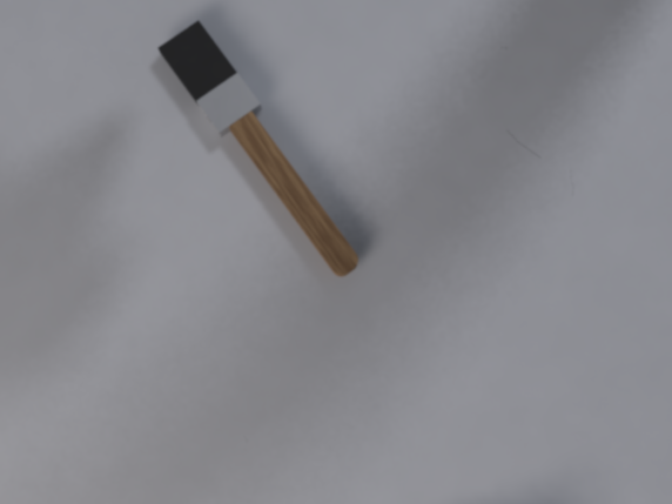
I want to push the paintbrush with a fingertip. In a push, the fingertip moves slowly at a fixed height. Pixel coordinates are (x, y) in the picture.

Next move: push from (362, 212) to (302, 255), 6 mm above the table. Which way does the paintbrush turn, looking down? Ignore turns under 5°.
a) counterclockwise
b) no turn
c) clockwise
c
